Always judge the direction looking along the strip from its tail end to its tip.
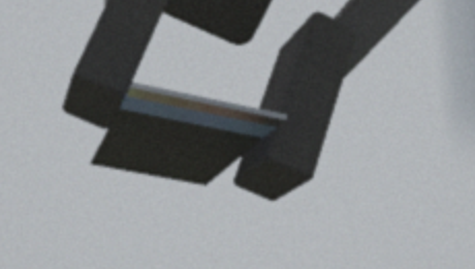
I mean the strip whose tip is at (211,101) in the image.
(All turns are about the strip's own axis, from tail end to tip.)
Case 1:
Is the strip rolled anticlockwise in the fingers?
no
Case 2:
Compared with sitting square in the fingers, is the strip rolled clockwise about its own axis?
yes
